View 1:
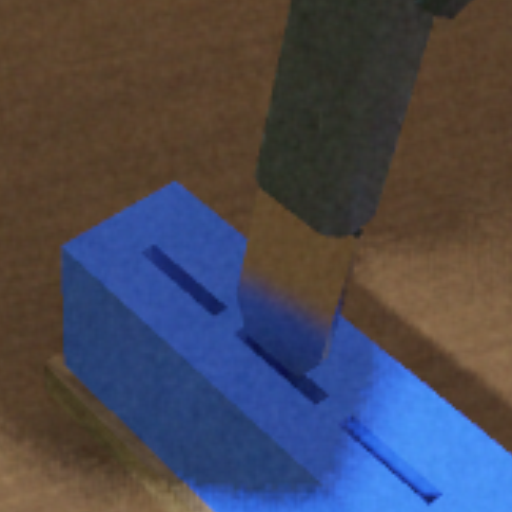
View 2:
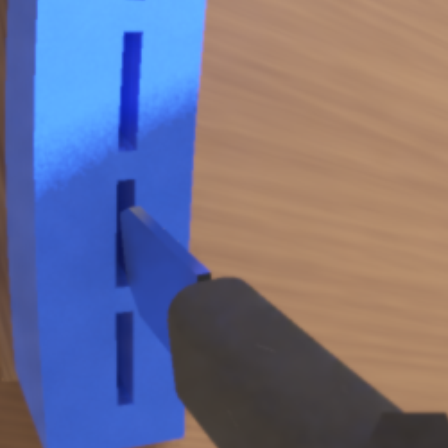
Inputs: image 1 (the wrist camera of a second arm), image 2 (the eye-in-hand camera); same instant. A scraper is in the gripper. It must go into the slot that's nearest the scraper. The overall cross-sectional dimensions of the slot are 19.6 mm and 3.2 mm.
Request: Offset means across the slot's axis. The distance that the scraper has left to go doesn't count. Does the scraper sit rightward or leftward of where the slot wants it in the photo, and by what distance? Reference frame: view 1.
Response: Leftward, 1 mm
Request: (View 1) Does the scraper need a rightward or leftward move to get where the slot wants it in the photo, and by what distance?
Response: Rightward, 1 mm
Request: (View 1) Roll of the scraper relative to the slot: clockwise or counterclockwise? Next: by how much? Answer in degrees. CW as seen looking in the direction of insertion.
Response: Counterclockwise, 5°
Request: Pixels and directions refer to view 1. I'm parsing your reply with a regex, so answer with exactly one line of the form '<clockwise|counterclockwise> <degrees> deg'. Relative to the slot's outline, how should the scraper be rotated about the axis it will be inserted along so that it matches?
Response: clockwise 5 deg
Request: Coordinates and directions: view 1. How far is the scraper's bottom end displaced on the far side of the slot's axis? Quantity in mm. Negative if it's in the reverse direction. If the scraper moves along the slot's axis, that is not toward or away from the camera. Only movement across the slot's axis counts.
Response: 1
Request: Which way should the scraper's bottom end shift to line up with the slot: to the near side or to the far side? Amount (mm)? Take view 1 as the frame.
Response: Near side, 1 mm
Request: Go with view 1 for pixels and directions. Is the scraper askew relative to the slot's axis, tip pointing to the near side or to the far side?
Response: Far side
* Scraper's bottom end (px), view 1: [273, 354]
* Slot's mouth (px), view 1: [280, 364]
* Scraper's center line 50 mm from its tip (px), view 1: [326, 147]
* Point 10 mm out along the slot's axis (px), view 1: [285, 323]
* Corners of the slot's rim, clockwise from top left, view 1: [233, 333], [247, 324], [329, 395], [315, 405]
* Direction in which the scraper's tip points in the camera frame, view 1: [-0.05, 0.68, 0.73]
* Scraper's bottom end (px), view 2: [125, 246]
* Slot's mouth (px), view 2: [125, 234]
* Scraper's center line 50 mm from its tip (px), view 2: [243, 374]
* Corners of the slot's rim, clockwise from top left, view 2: [117, 180], [135, 178], [133, 286], [115, 288]
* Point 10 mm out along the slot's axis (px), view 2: [142, 260]
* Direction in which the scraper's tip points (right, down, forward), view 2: [-0.55, -0.20, 0.81]
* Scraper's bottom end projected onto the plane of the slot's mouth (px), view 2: [124, 244]
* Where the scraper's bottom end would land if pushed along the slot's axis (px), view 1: [273, 357]
